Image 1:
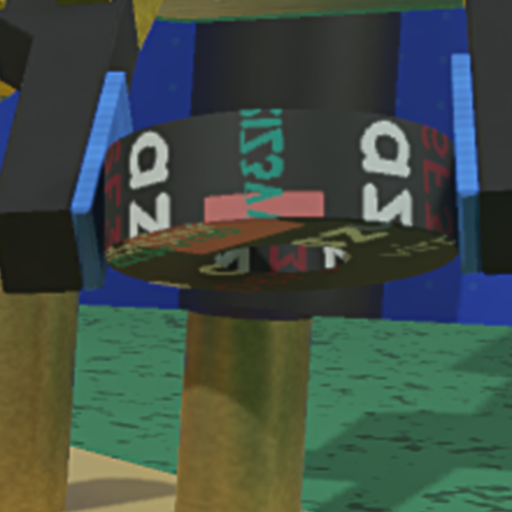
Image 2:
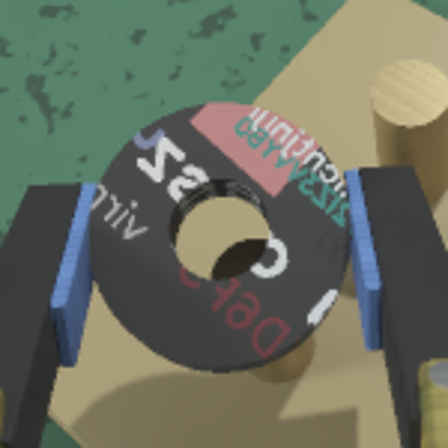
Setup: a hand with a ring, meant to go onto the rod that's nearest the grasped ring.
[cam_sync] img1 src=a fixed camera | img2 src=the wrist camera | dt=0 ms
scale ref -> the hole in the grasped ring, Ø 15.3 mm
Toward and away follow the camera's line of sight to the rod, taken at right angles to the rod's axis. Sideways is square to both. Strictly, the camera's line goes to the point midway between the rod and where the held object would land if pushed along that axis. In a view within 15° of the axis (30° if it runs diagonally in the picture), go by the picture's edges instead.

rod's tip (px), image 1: [250, 313]
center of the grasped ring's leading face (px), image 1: [282, 259]
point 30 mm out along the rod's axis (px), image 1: [267, 50]
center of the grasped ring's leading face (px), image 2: [224, 243]
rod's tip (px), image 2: [252, 278]
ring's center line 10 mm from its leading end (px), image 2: [220, 230]
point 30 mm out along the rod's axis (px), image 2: [220, 191]
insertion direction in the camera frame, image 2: [0.14, 0.60, 0.79]
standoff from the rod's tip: 6.7 mm
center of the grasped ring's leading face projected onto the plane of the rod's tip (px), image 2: [231, 261]
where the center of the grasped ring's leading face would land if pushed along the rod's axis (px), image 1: [278, 318]
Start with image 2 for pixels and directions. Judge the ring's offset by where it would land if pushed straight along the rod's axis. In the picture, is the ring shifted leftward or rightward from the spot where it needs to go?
It's shifted leftward.
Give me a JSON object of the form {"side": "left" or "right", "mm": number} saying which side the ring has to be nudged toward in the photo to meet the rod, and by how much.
{"side": "right", "mm": 2.3}
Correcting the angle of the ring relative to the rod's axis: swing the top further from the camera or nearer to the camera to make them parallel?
further
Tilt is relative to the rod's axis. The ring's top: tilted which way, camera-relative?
Toward the camera.
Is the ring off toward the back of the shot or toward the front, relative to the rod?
Toward the back
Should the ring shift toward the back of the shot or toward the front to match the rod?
Toward the front
